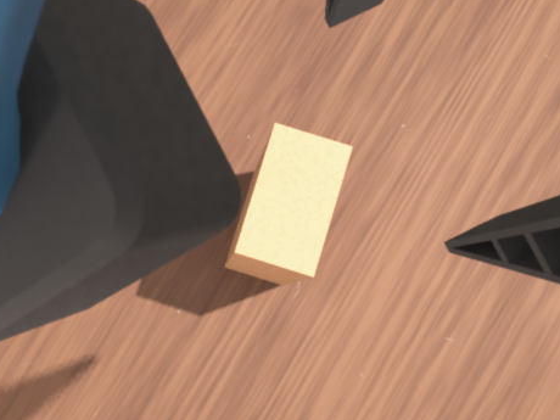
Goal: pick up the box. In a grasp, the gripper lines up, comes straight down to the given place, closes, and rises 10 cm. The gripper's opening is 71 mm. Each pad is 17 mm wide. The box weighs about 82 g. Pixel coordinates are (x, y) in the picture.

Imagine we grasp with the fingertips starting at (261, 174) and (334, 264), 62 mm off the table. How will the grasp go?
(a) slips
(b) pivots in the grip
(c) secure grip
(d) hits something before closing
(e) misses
d
